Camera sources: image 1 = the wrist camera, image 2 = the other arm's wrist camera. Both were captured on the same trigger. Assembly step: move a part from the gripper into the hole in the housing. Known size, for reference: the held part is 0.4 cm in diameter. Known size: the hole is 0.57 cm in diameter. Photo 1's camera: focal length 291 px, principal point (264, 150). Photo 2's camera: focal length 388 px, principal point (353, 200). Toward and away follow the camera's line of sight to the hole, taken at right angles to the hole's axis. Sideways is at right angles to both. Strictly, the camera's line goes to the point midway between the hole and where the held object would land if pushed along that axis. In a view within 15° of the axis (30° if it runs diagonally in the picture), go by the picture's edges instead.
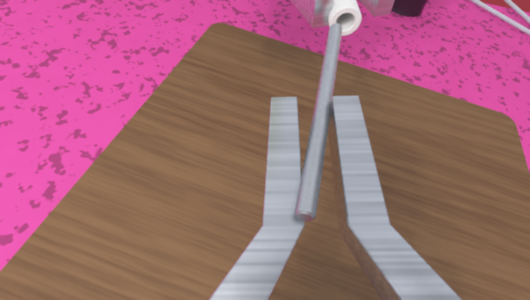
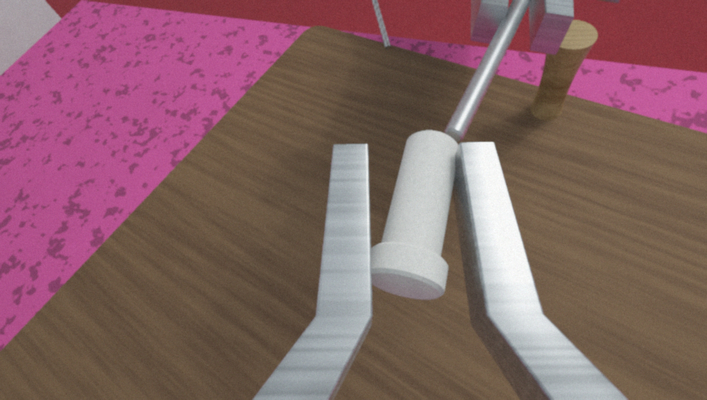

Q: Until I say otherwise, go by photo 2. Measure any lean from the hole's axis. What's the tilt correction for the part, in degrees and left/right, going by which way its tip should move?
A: 13° right

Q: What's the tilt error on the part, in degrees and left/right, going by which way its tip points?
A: 13° left

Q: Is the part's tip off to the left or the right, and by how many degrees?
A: The left, 13°

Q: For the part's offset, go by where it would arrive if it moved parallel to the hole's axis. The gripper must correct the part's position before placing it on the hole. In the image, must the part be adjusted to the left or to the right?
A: To the left
